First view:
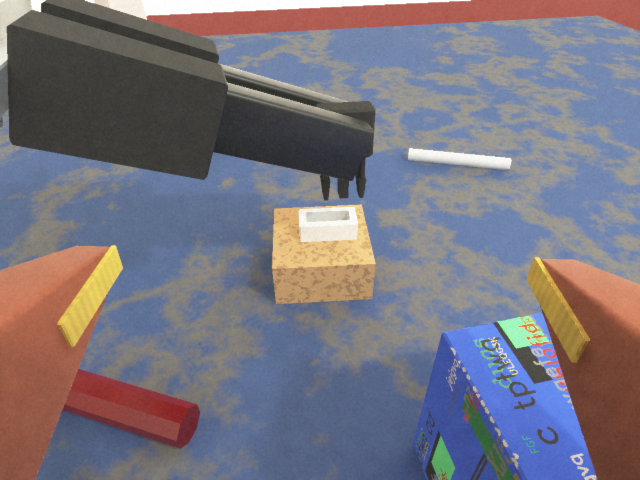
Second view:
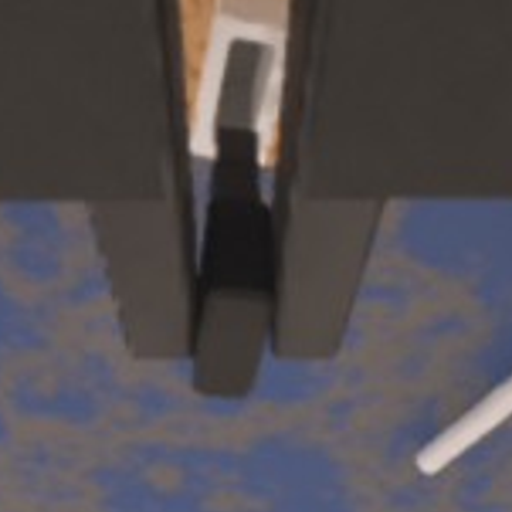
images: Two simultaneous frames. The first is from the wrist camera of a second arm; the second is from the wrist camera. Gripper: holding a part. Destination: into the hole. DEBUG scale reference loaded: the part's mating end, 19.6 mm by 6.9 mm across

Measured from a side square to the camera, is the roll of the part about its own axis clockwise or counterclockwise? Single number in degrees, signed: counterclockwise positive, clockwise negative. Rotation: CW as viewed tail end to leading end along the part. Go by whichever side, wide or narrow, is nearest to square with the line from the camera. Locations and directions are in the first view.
+10
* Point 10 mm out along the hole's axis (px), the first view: [327, 198]
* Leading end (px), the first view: [342, 195]
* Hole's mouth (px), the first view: [327, 216]
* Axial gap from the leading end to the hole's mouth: 11.3 mm
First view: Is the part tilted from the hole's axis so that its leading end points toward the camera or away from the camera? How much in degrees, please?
2° toward
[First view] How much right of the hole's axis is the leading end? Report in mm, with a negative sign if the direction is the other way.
+6.8
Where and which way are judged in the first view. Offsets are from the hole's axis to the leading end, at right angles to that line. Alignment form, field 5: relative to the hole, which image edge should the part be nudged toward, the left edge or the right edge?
Left edge
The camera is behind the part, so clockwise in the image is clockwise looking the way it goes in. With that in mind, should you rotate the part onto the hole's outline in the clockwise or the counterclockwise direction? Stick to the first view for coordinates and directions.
Rotate it in the clockwise direction.
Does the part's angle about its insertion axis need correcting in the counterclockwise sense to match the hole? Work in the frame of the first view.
No.
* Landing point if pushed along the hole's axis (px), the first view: [342, 215]
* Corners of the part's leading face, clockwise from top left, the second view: [217, 125], [259, 130], [242, 216], [204, 211]
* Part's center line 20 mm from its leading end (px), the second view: [230, 255]
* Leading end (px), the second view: [230, 173]
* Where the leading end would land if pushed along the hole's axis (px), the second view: [232, 131]
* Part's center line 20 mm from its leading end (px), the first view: [343, 154]
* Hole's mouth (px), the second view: [241, 97]
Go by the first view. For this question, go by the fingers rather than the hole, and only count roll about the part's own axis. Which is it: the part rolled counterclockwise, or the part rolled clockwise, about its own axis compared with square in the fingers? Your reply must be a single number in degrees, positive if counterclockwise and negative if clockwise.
-8
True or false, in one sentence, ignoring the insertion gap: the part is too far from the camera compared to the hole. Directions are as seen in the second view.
True, it is too far from the camera.
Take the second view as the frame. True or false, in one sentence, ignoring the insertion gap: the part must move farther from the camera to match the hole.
False, it must not move farther from the camera.
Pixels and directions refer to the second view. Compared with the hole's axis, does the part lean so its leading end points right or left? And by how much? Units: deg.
2° left
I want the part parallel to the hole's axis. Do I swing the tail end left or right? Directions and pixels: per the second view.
Left
